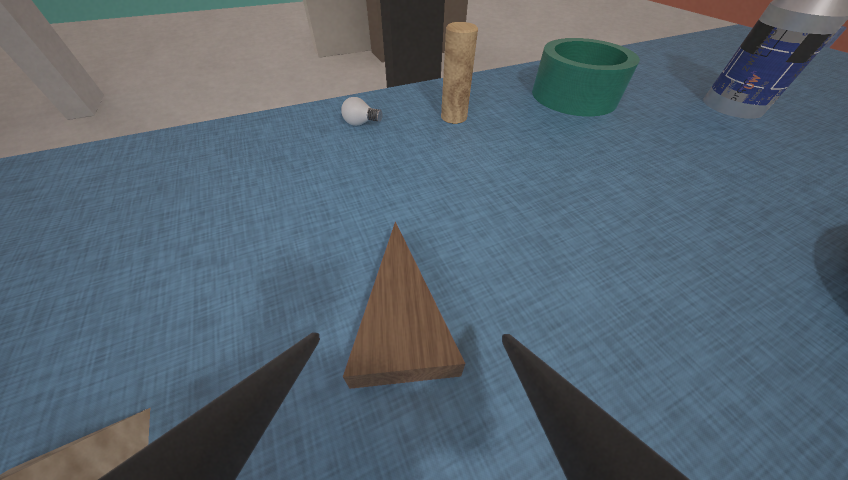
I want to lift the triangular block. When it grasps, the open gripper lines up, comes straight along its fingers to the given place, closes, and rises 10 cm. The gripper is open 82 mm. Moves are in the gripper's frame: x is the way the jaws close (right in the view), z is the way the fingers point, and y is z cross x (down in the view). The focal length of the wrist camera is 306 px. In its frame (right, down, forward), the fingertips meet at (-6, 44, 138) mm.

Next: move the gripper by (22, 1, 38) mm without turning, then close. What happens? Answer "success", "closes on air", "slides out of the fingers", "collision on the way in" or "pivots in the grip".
collision on the way in

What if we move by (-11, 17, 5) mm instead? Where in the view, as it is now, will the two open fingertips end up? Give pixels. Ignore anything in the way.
(300, 365) and (474, 365)
